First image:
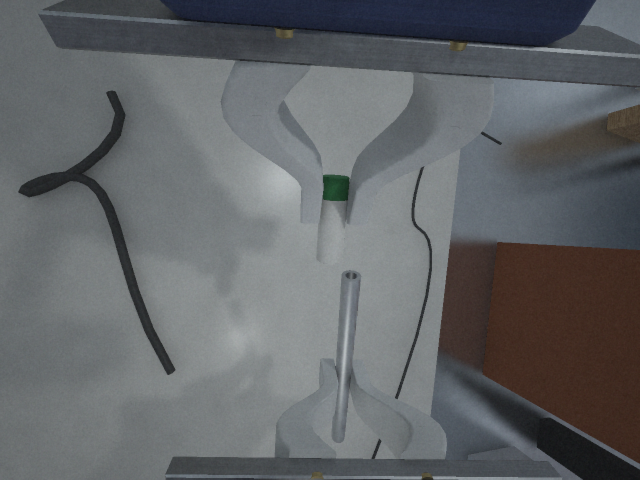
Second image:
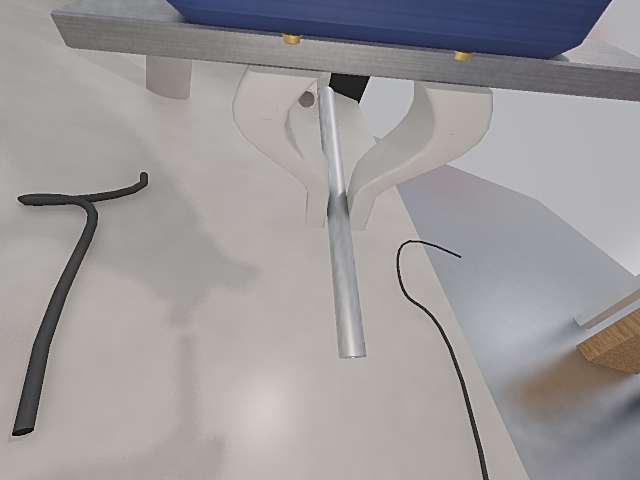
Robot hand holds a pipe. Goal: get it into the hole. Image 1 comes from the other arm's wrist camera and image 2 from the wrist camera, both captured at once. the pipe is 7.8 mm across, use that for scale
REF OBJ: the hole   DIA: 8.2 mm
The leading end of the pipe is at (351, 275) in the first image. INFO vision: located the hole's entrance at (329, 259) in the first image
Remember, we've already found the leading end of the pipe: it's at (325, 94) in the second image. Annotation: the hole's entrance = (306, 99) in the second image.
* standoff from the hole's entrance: 4.3 mm
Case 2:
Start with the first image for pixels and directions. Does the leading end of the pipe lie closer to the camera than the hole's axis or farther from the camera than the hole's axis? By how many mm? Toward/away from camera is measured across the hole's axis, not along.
4.0 mm closer
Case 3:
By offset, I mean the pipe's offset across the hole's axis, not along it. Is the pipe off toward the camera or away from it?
toward
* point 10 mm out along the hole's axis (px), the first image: (327, 281)
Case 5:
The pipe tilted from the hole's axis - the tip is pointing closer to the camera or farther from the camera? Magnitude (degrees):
8 degrees closer
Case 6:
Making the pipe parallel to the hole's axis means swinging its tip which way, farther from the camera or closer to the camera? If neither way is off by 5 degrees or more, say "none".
farther
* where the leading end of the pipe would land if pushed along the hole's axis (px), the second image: (325, 89)
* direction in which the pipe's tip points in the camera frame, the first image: [0.00, -0.89, -0.46]
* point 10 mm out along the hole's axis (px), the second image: (306, 110)
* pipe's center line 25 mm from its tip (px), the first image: (347, 322)
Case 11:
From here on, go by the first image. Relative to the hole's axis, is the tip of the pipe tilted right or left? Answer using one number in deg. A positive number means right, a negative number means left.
-1
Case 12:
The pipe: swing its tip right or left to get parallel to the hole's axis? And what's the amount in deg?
1 degree right
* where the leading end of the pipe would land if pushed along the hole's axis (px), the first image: (352, 265)
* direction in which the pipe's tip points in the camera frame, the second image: [-0.05, -0.89, 0.45]
